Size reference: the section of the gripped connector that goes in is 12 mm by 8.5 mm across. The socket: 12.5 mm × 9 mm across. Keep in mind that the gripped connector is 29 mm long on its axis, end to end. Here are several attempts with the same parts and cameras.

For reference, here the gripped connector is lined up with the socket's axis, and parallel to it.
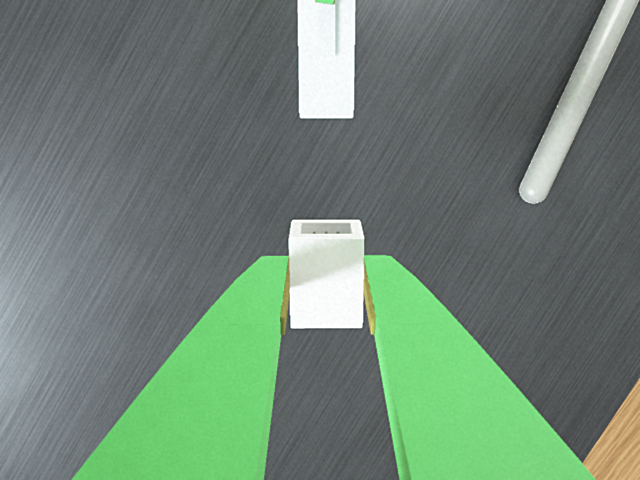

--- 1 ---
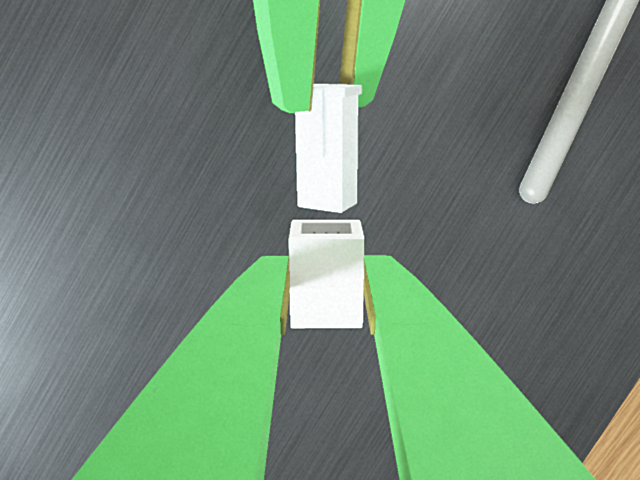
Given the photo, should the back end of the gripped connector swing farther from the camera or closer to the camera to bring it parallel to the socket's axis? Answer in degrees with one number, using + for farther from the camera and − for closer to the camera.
0
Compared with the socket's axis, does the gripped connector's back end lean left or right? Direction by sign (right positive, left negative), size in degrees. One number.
-1
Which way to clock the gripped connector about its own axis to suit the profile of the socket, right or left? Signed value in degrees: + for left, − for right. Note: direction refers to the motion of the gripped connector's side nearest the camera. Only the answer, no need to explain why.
-29
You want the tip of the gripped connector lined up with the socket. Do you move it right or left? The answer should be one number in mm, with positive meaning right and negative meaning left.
-0.4
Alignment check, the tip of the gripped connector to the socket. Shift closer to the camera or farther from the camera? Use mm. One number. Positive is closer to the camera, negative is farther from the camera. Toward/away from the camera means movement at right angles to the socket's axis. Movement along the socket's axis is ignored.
+1.8
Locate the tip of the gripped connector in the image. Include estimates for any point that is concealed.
(327, 205)
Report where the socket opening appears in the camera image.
(326, 228)
